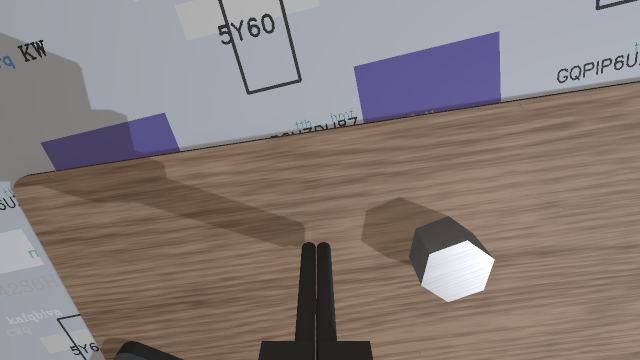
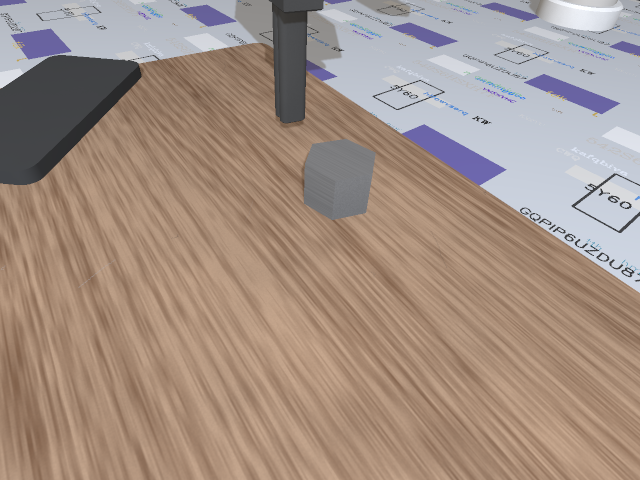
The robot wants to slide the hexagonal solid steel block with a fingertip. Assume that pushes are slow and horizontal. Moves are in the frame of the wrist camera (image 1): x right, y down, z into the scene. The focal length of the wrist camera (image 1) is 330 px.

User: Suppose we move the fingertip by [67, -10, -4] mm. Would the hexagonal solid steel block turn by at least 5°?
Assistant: Yes

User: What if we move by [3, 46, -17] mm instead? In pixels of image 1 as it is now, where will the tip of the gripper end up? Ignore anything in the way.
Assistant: [320, 354]

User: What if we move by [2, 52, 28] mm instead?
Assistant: [320, 326]
